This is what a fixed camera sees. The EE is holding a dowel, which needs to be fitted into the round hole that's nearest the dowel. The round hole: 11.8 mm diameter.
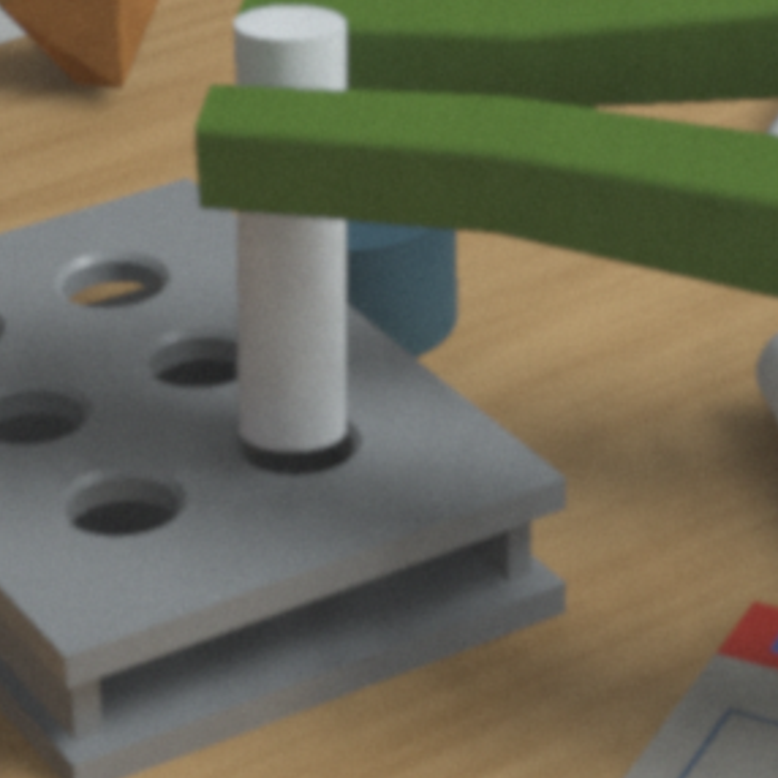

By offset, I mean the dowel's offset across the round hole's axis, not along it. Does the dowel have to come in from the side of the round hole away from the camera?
No

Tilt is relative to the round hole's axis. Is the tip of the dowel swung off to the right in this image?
No.

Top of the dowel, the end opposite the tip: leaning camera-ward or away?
Away

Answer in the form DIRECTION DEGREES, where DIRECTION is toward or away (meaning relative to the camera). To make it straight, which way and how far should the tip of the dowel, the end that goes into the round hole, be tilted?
away 7

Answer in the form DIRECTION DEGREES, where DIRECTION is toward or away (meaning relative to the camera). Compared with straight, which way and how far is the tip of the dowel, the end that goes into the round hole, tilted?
toward 7
